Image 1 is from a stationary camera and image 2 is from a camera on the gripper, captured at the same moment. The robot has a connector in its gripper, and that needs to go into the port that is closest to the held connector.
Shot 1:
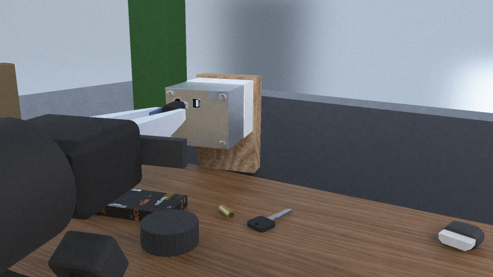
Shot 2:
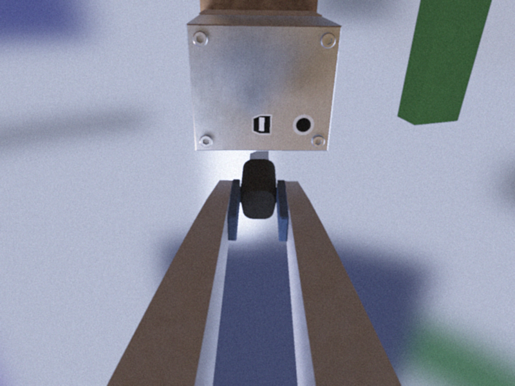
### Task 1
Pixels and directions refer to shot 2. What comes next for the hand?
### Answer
Tilt the connector's rear end 2° right, pivoting on its tip. Move the connector 0.0024 m right and 0.0033 m towards the camera. Then push it straight in.
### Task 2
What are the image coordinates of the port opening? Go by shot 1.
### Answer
x=196, y=103
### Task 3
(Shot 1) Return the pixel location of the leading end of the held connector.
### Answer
x=184, y=105
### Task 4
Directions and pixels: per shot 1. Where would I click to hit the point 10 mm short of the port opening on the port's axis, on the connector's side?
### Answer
x=192, y=105
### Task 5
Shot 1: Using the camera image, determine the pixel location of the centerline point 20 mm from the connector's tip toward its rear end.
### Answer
x=175, y=109
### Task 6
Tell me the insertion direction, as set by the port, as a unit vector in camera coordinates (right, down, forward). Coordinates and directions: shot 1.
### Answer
[0.29, -0.24, 0.93]
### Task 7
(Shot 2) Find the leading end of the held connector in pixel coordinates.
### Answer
x=259, y=159
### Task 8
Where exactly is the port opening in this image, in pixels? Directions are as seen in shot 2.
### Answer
x=261, y=124
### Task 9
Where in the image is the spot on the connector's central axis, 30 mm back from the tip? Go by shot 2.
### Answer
x=258, y=198
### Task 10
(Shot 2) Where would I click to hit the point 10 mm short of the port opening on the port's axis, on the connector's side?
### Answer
x=262, y=132
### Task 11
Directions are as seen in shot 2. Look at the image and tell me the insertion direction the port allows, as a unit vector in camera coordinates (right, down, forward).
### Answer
[-0.03, -0.49, 0.87]
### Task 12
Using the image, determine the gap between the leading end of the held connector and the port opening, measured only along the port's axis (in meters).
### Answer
0.0314 m
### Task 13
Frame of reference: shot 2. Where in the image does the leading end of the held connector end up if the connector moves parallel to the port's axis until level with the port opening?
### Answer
x=257, y=131
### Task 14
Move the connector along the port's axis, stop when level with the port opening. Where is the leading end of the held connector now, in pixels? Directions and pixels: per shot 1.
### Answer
x=198, y=99
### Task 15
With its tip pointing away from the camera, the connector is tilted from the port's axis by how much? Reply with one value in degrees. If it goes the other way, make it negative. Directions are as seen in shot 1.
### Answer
2
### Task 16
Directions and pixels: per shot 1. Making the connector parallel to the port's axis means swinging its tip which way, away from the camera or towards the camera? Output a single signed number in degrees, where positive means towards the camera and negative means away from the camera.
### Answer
2
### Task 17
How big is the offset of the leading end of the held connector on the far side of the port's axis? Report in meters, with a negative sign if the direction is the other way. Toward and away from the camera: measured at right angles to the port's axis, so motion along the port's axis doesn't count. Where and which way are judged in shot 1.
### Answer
-0.0034
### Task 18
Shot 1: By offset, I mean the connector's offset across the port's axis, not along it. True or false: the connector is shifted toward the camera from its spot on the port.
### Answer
True
